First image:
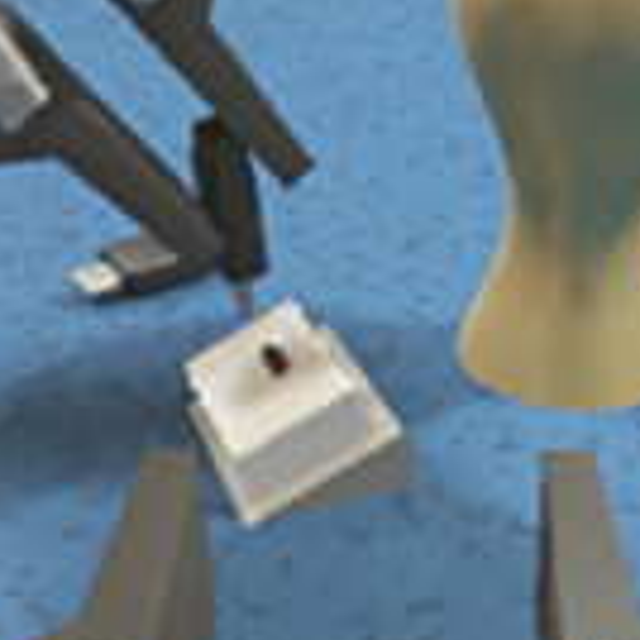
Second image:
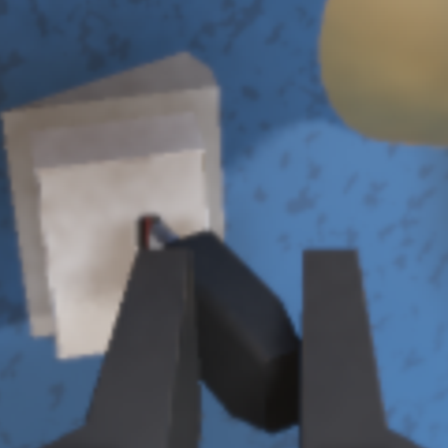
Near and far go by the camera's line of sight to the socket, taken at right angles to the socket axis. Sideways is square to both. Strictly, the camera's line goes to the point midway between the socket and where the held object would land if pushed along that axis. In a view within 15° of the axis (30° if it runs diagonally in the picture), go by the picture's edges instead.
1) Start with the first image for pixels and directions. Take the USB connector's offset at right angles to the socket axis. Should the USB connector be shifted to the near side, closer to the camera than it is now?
Yes

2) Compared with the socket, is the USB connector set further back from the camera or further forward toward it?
Further back

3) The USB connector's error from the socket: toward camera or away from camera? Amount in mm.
Away from camera, 4.3 mm.

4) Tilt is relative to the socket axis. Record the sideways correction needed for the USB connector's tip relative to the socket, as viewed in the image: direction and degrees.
Right, 18.1°

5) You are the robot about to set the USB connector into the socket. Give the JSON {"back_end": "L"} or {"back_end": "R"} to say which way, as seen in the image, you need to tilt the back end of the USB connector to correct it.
{"back_end": "L"}

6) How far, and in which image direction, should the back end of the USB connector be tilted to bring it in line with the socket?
18.1° to the left
